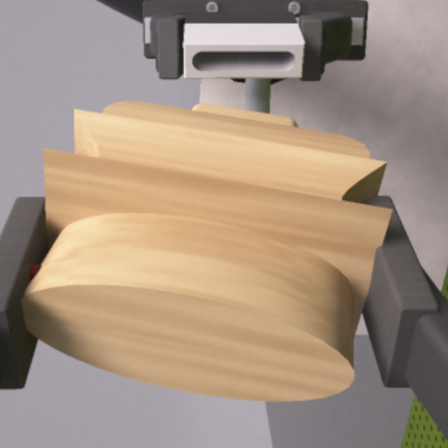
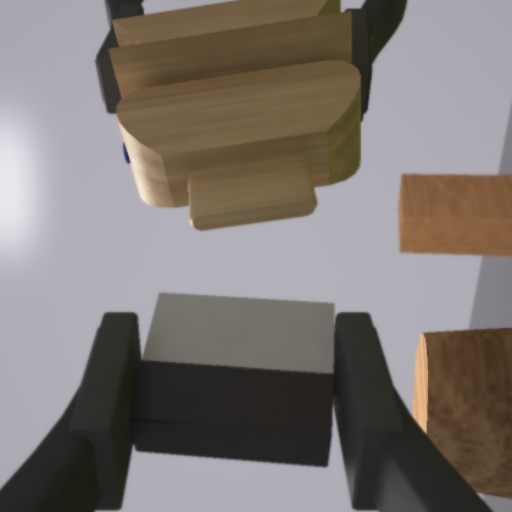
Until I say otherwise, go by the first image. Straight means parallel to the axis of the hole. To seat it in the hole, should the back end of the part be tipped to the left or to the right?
right
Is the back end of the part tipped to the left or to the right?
left
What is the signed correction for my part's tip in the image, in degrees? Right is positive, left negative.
-10°
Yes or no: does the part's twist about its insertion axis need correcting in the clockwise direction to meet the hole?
No
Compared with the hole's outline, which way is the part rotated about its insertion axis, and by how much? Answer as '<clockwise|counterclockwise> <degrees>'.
clockwise 6
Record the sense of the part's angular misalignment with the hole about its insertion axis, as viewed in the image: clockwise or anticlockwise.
clockwise
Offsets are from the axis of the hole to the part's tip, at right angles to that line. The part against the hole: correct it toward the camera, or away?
toward the camera
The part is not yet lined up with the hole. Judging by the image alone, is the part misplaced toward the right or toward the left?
Toward the left
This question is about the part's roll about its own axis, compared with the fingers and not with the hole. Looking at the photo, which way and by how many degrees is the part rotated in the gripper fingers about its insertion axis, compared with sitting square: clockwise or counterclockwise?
clockwise, 6°
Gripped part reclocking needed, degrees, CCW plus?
+6°
